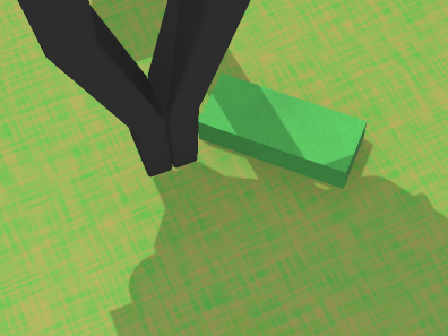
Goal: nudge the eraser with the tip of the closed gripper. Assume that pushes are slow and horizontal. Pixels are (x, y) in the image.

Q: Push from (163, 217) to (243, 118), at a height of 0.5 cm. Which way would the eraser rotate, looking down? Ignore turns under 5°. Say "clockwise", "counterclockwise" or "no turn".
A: clockwise

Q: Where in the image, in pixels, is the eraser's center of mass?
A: (281, 130)

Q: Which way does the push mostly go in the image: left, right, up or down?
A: up
